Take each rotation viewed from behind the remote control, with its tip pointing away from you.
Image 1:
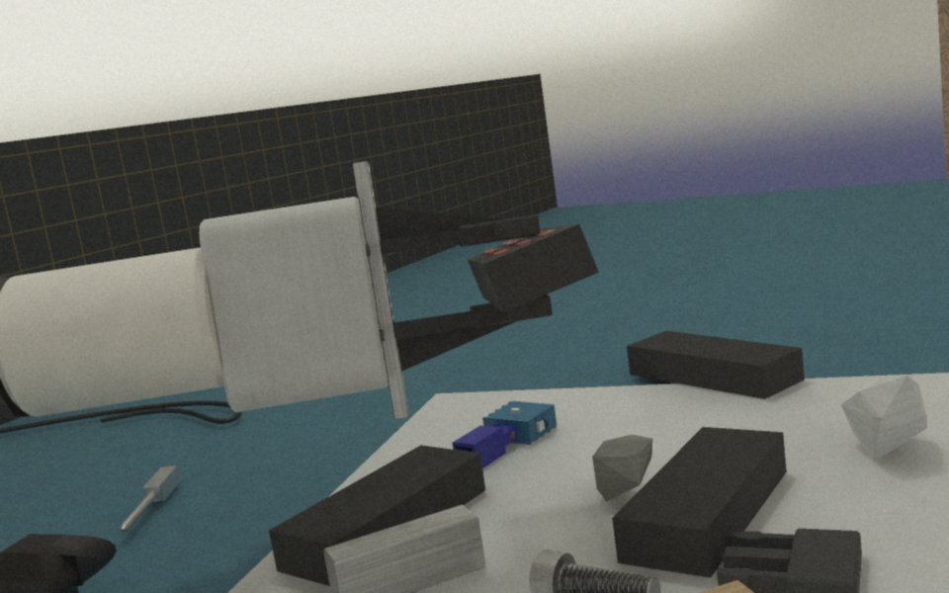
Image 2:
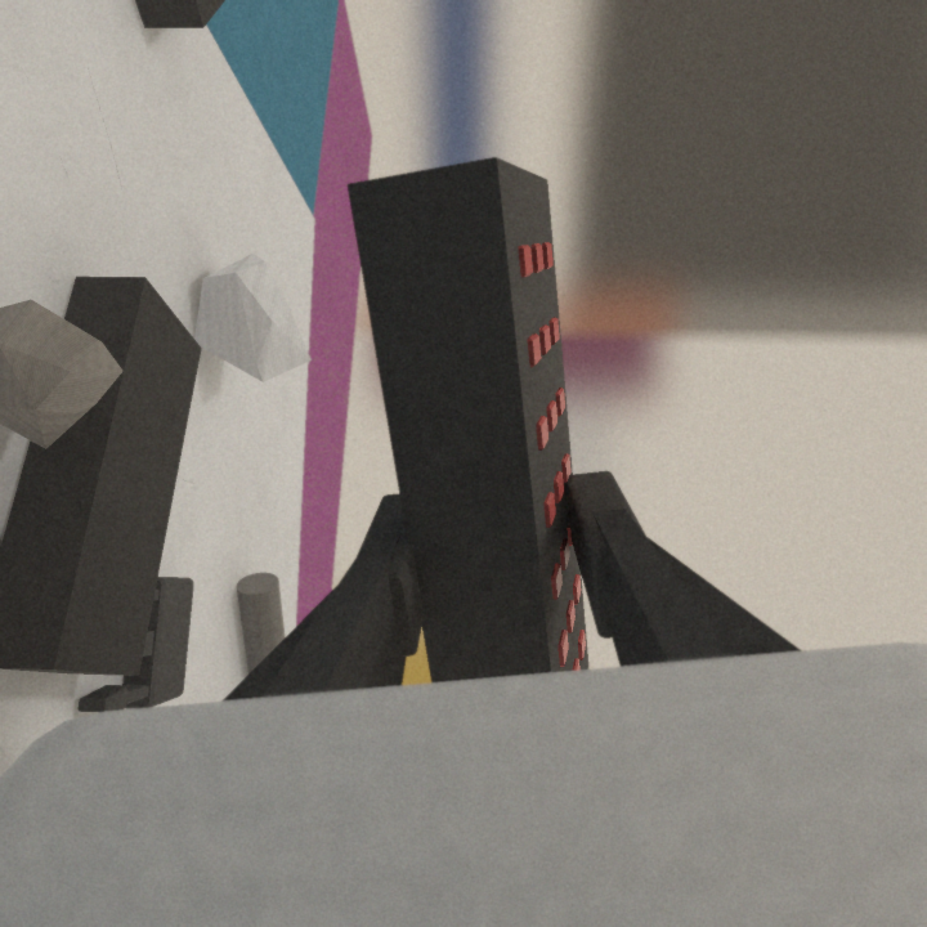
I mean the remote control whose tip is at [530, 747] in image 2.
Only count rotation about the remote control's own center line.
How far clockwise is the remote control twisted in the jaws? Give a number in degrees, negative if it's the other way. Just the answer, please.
14
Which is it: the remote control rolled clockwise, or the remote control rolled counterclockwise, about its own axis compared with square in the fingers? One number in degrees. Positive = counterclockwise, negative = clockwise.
-14
